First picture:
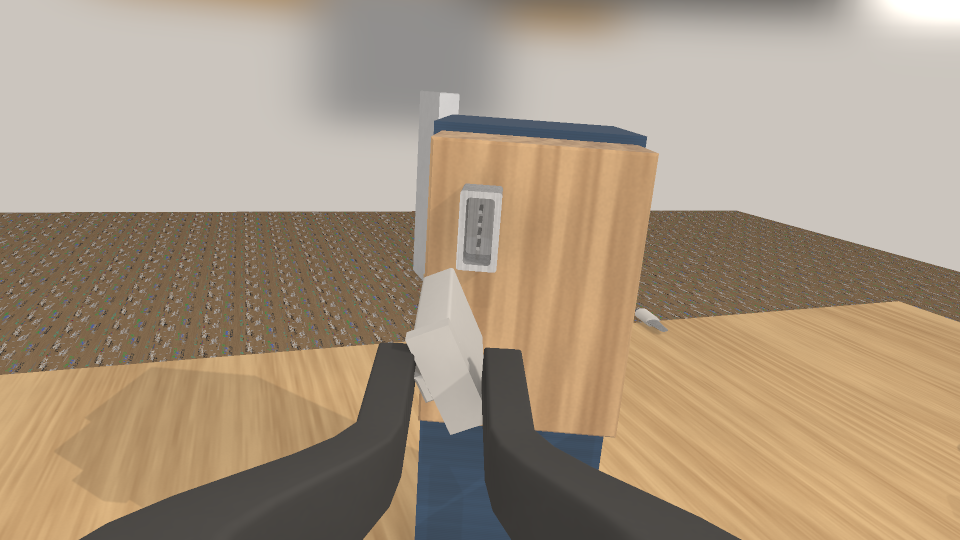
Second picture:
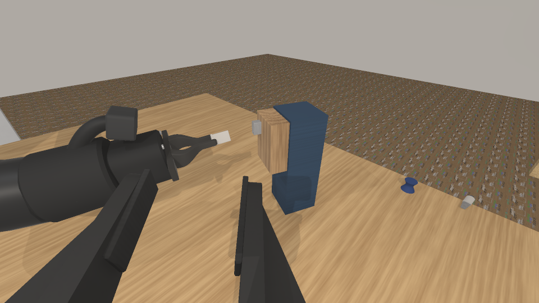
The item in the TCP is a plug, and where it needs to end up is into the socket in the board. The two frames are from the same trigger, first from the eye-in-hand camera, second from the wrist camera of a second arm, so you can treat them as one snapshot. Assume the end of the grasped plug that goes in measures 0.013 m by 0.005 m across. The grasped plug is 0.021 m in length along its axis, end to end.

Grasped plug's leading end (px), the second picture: (229, 135)
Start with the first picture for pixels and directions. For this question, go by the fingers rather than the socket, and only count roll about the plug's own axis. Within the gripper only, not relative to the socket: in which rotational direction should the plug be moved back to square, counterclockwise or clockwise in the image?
Clockwise
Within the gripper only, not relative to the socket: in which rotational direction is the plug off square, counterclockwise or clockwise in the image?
Counterclockwise
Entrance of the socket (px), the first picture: (478, 232)
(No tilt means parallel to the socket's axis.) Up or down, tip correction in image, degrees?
Down 5°
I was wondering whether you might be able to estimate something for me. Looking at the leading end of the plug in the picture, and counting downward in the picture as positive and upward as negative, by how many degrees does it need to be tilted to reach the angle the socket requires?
+5°
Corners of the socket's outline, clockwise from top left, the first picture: (466, 197), (495, 199), (490, 266), (462, 264)
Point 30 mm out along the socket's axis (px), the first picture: (468, 275)
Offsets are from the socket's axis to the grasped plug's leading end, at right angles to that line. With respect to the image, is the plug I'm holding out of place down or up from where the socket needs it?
down
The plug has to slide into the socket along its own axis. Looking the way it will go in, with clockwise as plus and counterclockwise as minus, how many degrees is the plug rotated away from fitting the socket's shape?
-25°
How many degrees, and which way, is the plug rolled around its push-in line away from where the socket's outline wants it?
25° counterclockwise.
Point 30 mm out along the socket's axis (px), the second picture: (228, 132)
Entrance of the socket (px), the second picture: (252, 128)
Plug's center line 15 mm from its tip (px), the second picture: (217, 138)
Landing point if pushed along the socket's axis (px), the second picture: (252, 131)
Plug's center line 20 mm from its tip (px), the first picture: (449, 376)
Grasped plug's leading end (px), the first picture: (453, 308)
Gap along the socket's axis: 30 mm
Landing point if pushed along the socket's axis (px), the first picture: (466, 258)
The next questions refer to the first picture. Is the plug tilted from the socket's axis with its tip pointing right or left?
Left
